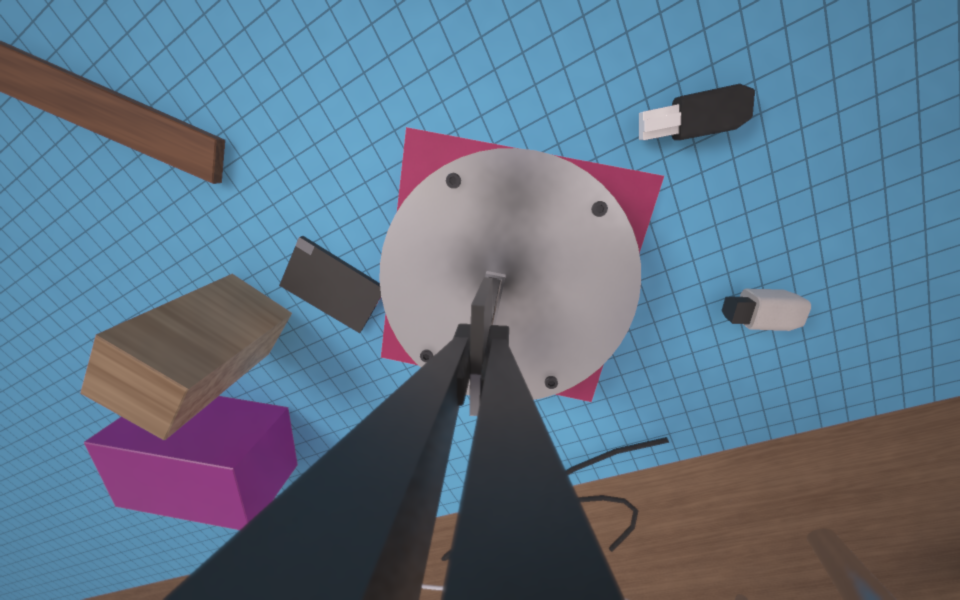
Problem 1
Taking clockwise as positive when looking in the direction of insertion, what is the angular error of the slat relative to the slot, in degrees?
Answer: -9.8°

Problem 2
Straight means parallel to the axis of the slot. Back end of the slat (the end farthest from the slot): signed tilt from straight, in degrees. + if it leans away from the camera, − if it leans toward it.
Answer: -4.6°

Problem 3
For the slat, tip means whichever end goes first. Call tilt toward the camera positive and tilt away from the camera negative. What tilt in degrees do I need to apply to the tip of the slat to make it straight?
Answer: +4.6°

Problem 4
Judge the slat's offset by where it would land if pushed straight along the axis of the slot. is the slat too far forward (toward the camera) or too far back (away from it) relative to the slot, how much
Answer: too far forward, 1.5 mm
